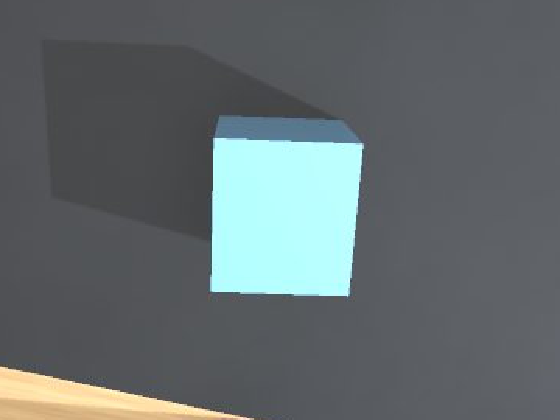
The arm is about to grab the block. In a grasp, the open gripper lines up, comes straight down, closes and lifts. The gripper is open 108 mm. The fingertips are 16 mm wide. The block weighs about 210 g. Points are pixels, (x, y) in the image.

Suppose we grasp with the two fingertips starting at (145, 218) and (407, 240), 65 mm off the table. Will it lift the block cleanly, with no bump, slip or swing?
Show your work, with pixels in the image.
Way in: clear.
Between the pads: nothing. They close 7 mm short of it.
Answer: No.
